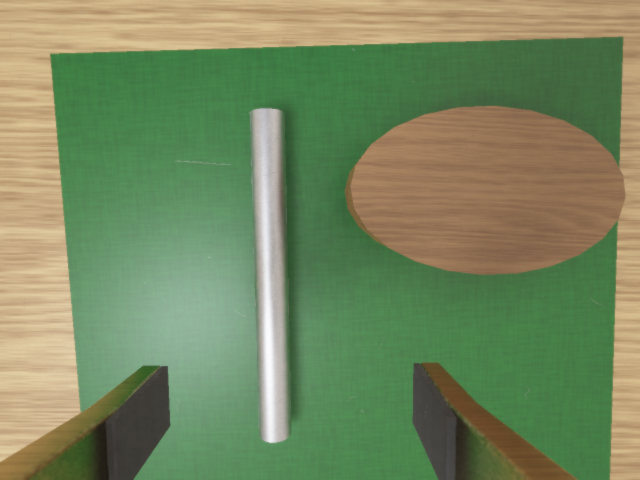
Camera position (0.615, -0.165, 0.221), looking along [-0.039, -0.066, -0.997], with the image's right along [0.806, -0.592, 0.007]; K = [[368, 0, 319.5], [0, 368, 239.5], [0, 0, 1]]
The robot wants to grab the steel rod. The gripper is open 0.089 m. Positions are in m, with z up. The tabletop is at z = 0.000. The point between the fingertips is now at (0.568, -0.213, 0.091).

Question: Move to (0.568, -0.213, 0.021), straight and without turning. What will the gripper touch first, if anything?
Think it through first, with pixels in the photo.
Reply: Path of the gripper's tip: (291, 394) to (300, 332)
Height above the table: 0.091 m to 0.021 m
Nothing is in the way.
Answer: Nothing

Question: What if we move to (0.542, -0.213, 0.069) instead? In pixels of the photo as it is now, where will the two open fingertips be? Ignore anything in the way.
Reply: (142, 405) and (350, 402)

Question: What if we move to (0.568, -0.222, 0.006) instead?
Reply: (235, 336) and (384, 334)

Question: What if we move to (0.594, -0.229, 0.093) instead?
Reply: (251, 389) and (497, 386)
